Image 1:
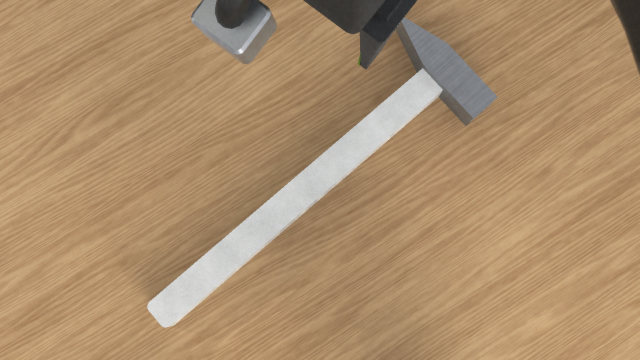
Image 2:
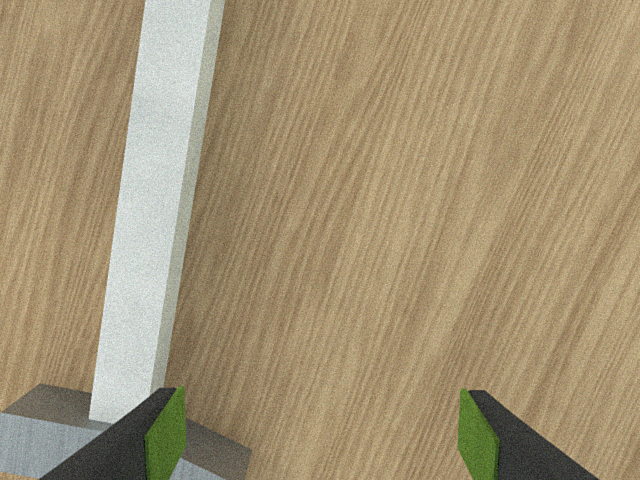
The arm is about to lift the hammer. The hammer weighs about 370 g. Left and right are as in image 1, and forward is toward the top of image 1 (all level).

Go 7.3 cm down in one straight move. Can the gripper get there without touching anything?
No.
